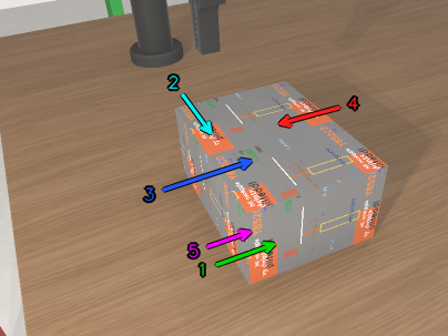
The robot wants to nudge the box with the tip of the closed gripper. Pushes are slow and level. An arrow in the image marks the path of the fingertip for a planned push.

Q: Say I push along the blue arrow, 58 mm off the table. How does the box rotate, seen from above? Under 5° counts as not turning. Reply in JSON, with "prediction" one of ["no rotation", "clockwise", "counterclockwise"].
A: {"prediction": "no rotation"}
